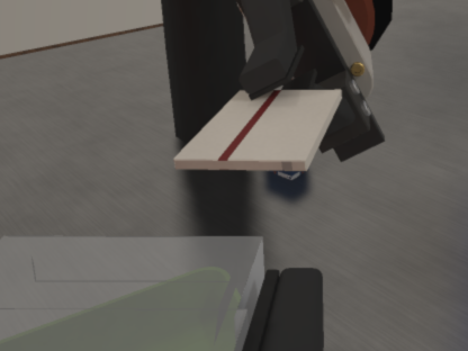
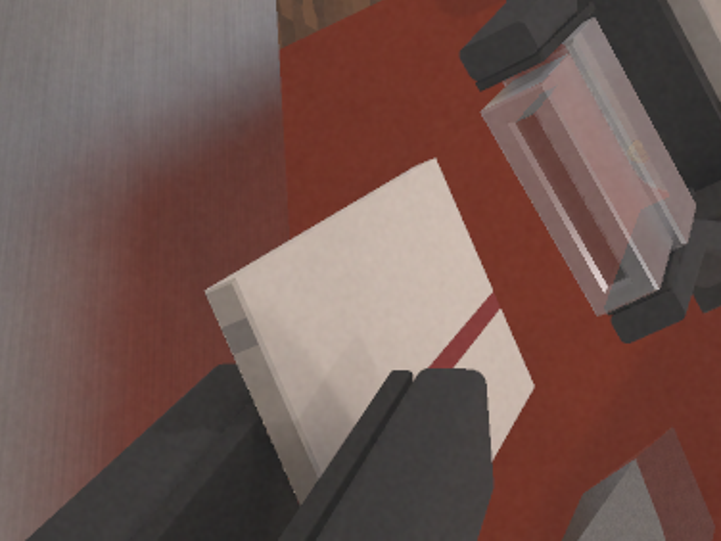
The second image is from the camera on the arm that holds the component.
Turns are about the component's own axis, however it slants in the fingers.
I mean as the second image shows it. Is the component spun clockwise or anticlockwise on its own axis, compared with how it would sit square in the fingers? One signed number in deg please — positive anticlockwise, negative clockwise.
23
